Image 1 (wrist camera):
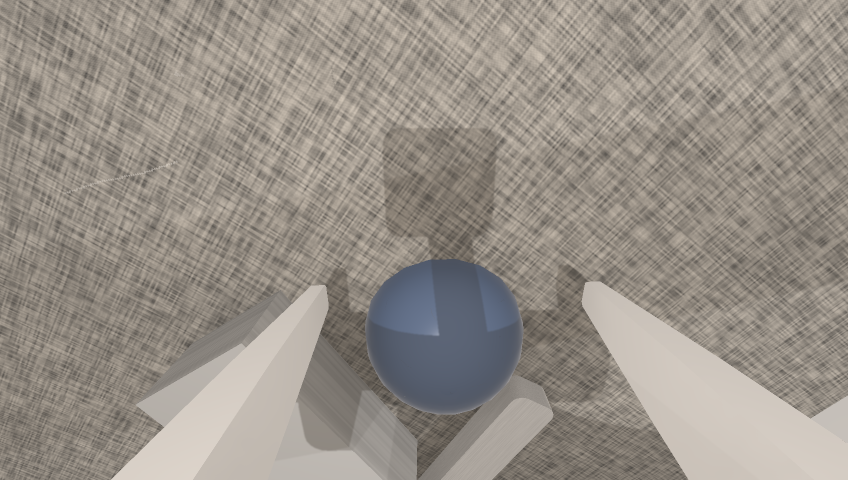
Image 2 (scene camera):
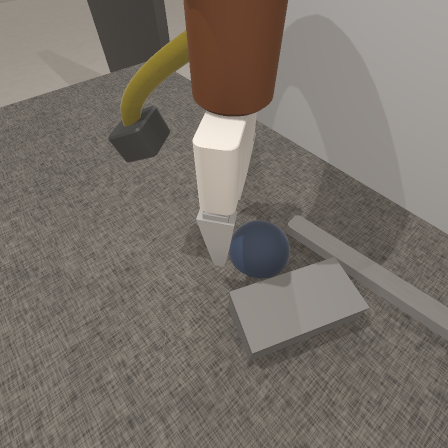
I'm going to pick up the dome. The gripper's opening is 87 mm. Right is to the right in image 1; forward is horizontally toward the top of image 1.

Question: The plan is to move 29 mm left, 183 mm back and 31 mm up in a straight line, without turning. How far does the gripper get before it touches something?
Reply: All the way
